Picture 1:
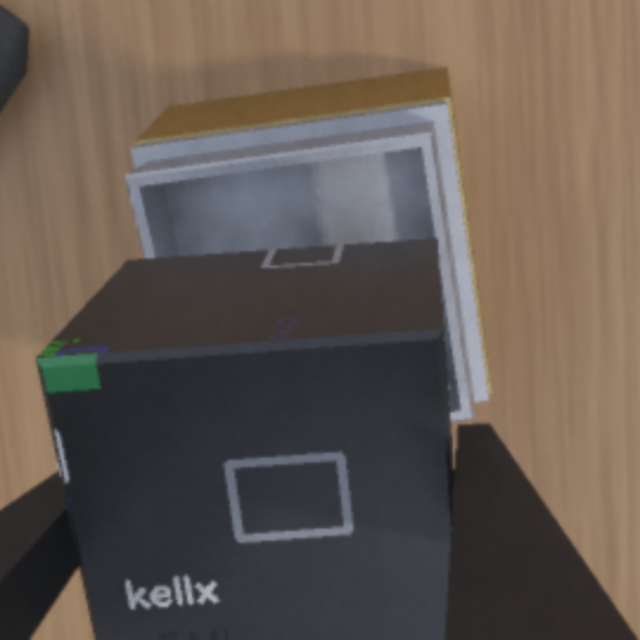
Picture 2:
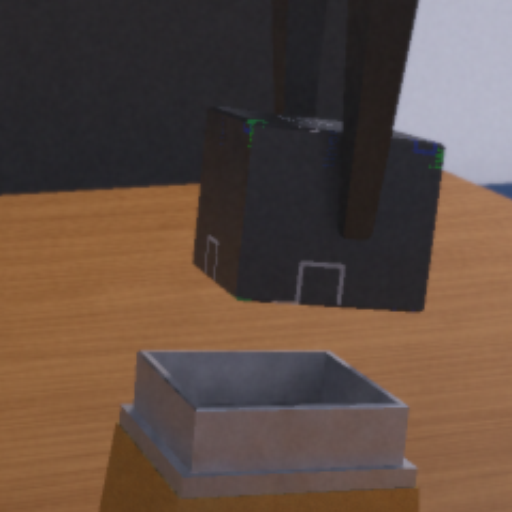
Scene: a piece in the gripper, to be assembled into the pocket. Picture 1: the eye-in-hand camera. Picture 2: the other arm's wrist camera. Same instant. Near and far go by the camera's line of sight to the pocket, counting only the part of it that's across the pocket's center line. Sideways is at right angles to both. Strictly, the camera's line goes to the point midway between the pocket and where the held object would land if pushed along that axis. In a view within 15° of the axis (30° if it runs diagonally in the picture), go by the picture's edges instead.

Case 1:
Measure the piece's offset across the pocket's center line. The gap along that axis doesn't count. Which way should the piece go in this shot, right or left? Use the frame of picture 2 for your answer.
It should go left.
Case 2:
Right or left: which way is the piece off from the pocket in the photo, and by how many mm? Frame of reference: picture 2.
Right, 5.0 mm
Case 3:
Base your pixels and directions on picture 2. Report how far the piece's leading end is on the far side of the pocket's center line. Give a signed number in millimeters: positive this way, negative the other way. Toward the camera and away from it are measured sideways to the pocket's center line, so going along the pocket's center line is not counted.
2.6
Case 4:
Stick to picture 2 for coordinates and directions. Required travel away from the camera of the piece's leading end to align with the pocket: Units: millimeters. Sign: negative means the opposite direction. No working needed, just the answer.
-2.6
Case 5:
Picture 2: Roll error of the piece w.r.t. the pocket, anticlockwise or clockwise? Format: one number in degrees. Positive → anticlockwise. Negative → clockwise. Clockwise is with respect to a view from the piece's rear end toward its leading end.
-4
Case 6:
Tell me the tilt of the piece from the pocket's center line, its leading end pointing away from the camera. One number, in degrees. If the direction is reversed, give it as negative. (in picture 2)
-2
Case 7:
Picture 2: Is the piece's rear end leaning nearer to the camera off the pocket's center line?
no
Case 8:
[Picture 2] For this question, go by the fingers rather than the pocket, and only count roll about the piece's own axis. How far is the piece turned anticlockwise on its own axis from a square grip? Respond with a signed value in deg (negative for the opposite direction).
-1
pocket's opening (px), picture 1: x=305, y=302
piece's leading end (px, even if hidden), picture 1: x=301, y=388
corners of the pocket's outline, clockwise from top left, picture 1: x=138, y=186, x=422, y=146, x=461, y=411, x=199, y=445
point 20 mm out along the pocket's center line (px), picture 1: x=281, y=355
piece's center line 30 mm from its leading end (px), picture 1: x=265, y=523
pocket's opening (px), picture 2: x=269, y=377
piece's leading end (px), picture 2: x=304, y=289
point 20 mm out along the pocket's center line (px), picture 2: x=278, y=271
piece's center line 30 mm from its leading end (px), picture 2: x=322, y=126
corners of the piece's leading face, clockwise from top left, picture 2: x=196, y=267, x=361, y=279, x=418, y=312, x=237, y=300
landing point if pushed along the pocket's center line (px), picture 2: x=296, y=375
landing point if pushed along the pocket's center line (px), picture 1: x=318, y=341
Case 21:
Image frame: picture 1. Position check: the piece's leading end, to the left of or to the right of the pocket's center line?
right
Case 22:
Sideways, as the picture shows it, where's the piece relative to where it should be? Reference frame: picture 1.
Too far right
